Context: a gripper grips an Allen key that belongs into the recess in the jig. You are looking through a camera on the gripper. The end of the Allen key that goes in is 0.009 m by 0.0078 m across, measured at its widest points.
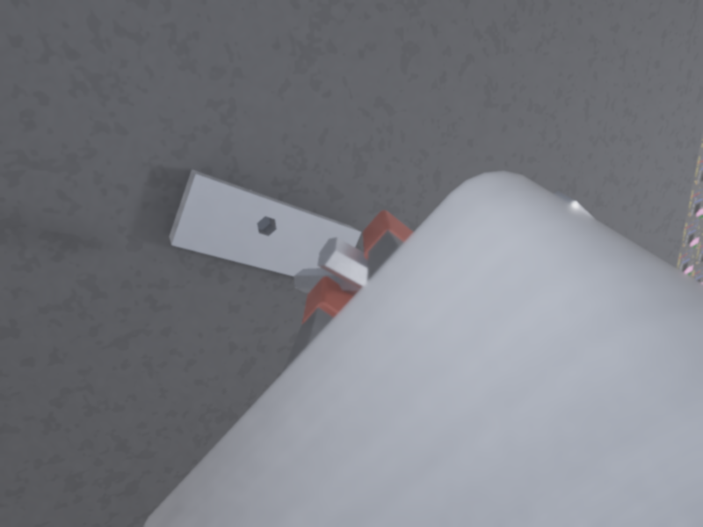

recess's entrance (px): (266, 226)
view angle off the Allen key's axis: 24°
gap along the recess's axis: 43.8 mm
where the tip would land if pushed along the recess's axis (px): (270, 245)
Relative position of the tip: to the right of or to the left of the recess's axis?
right
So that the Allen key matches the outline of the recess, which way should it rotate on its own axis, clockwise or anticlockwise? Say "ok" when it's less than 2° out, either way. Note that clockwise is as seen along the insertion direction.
anticlockwise
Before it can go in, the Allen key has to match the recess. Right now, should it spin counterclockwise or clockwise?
counterclockwise
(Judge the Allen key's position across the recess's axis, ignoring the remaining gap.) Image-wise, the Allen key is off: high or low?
Low
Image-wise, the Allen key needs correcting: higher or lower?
Higher
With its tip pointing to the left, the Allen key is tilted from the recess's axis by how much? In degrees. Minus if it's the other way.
6
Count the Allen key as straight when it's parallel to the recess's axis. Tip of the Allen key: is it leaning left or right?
Left.
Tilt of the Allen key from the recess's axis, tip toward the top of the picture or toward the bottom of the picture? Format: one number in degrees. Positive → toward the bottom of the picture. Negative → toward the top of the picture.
21
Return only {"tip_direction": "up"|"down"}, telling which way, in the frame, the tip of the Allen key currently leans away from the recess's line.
{"tip_direction": "down"}
